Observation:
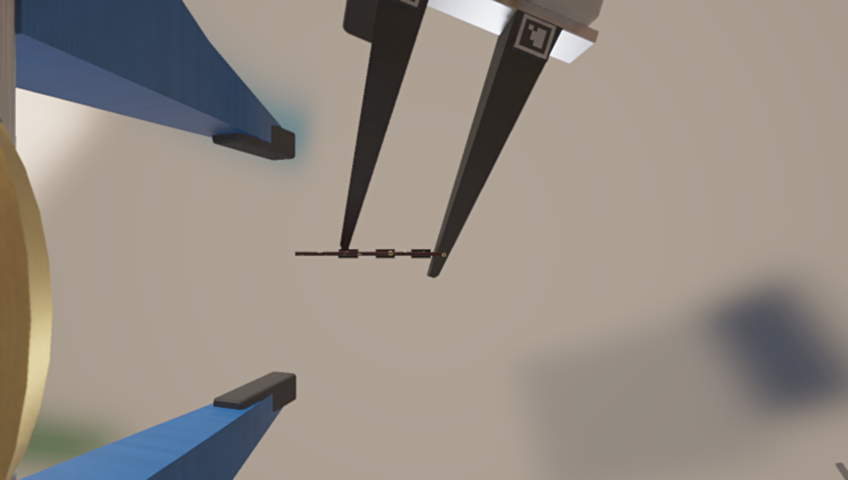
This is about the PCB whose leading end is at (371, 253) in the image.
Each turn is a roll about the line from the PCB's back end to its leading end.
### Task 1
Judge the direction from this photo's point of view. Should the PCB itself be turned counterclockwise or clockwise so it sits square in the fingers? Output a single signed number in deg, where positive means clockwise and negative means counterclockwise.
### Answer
17
